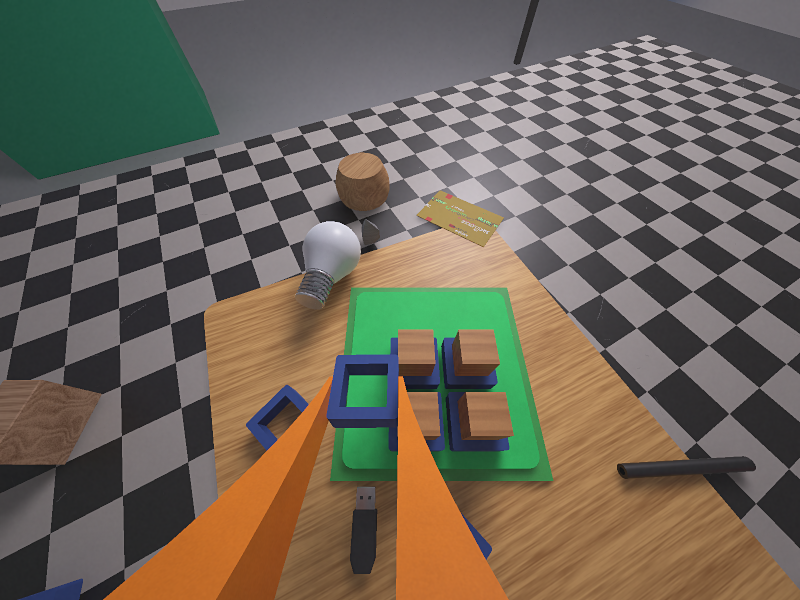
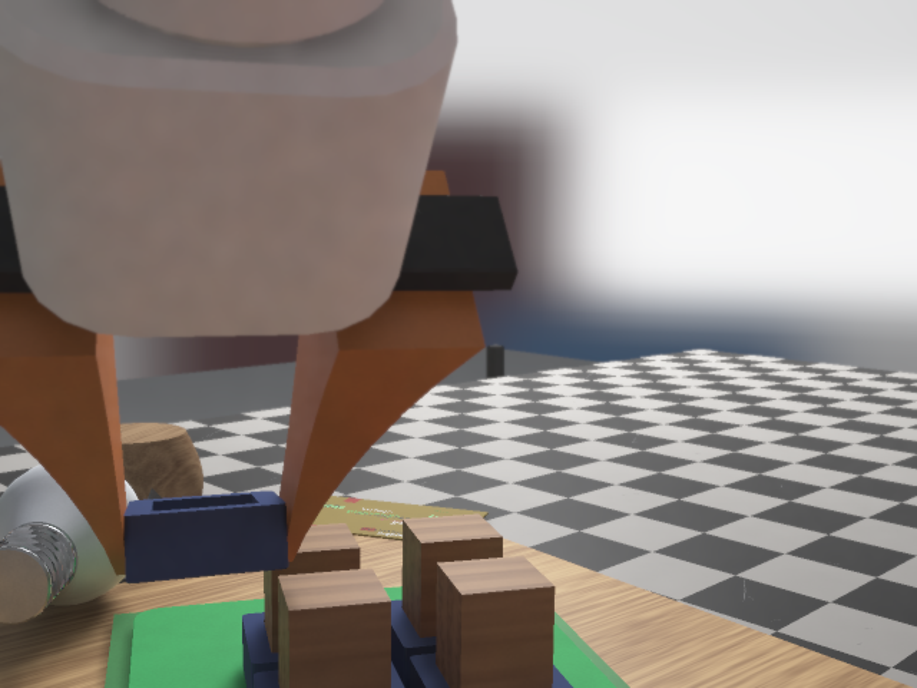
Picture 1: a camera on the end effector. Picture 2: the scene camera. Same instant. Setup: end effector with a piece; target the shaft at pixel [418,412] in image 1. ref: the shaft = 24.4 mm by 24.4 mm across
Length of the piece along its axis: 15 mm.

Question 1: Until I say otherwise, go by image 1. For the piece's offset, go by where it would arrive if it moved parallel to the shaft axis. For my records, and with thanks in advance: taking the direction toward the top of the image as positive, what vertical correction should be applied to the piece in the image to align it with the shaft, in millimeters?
-9.0 mm
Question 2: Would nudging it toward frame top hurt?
Yes
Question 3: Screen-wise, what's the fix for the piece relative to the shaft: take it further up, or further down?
Take it further down on the screen.
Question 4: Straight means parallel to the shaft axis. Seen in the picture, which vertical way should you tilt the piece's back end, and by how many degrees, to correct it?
Down, 10°
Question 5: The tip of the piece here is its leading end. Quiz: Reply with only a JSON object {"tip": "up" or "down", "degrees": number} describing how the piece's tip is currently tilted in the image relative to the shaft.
{"tip": "down", "degrees": 10}
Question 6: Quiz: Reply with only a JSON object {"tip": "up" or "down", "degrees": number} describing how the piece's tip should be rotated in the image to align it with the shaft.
{"tip": "up", "degrees": 10}
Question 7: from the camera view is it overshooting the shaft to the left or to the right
to the left
